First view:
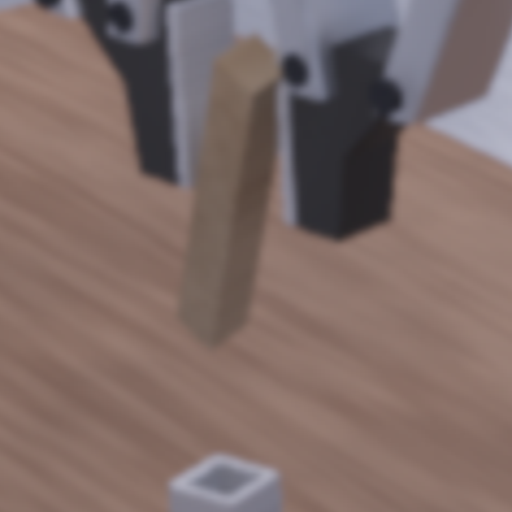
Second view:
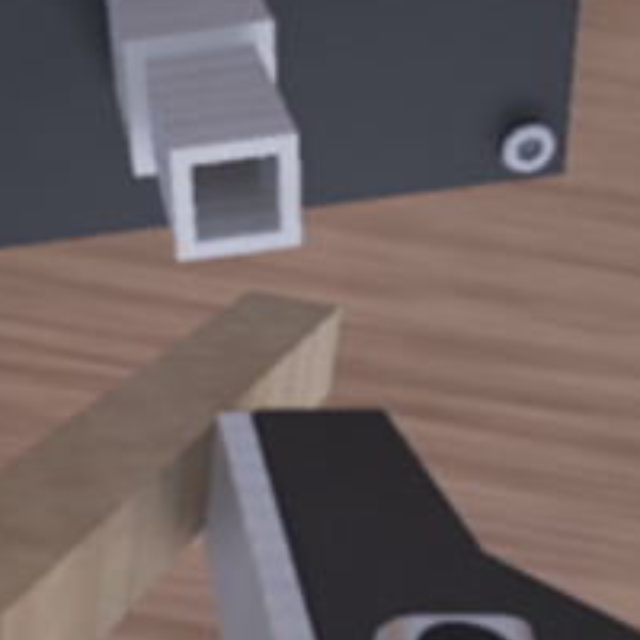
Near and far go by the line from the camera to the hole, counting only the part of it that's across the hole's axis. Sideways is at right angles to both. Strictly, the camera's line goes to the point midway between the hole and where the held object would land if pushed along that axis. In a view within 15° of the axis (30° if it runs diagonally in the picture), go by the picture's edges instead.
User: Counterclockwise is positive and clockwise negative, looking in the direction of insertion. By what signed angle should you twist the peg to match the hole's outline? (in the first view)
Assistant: +8.6°

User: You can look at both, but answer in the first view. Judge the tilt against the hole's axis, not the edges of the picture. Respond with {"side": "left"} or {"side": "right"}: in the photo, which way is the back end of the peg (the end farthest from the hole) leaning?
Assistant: {"side": "right"}

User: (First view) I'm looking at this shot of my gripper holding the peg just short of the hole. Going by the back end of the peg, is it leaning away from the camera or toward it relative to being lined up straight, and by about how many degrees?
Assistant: Toward the camera, 31.3°
